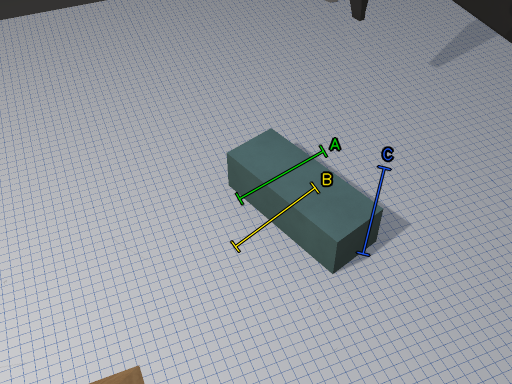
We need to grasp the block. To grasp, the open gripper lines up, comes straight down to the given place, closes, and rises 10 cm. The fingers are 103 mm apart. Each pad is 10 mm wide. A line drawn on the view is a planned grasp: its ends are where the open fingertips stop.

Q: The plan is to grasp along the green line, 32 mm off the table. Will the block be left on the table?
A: No.
